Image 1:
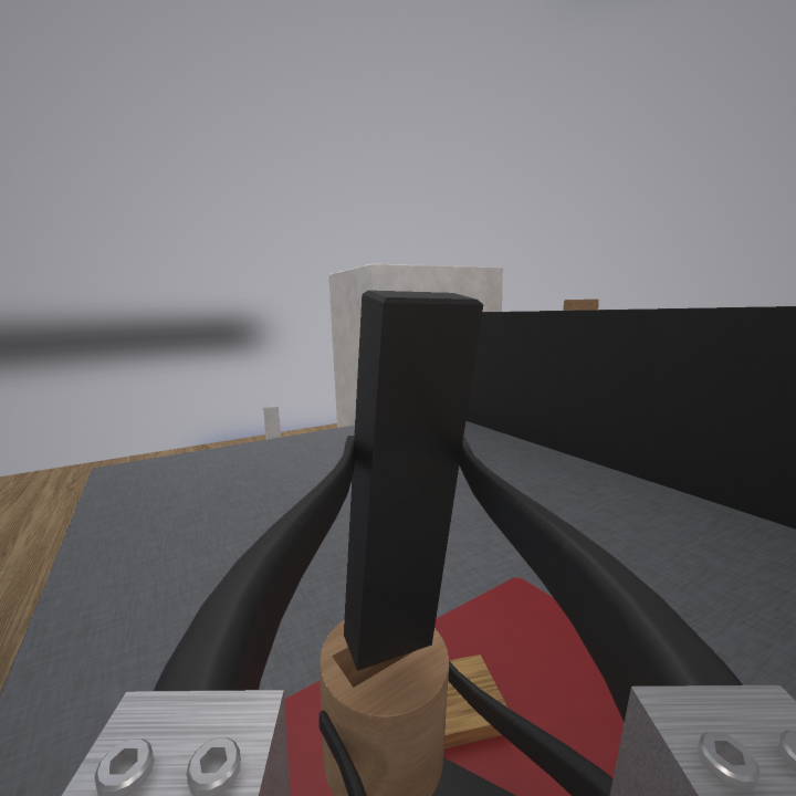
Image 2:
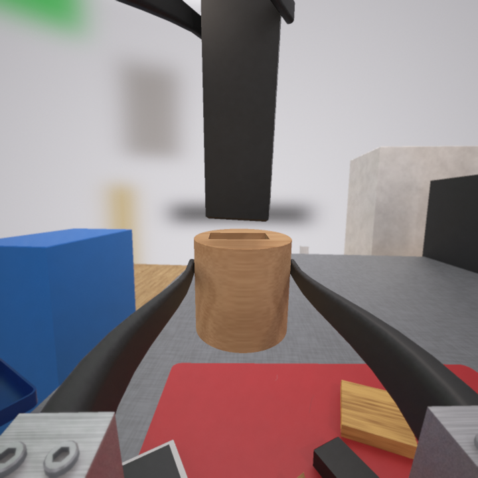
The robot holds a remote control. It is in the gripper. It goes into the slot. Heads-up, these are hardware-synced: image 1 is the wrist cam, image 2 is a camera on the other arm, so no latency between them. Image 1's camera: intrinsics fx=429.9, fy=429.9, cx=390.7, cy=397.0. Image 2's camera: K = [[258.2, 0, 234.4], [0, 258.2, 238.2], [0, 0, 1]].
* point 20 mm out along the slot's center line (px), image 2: x=238, y=200
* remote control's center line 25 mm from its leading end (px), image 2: x=239, y=168
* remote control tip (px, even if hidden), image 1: x=387, y=642
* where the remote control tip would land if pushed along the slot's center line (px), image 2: x=238, y=239

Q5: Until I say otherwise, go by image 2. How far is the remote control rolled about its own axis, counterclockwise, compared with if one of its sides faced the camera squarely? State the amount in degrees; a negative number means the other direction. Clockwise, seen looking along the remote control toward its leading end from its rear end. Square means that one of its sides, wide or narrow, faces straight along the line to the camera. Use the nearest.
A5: -8.5

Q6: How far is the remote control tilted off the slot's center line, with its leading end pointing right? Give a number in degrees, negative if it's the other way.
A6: -0.4
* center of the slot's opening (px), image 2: x=238, y=235
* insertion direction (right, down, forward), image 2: [-0.01, 0.98, 0.21]
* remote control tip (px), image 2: x=238, y=216
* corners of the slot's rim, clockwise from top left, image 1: x=331, y=655, x=395, y=621, x=420, y=647, x=353, y=687
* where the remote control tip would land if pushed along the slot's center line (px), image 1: x=387, y=666
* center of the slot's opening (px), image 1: x=376, y=651

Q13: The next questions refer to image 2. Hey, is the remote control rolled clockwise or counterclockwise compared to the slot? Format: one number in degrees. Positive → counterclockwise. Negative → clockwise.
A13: -11.2
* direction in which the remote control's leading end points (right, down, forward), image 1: [-0.08, 0.94, 0.34]
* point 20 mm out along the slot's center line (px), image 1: x=376, y=612

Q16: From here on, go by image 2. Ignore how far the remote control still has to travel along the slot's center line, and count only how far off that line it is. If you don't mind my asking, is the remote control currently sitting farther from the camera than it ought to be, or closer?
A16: closer

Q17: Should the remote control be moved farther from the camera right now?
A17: Yes

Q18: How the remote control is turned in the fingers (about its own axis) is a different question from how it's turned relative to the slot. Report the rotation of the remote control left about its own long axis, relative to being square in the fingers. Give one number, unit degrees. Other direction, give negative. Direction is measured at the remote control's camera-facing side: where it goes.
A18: -22.6

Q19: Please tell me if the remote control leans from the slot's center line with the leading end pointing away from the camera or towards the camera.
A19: away

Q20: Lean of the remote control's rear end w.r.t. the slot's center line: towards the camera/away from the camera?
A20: towards

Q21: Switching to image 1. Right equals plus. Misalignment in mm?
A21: 4.5 mm
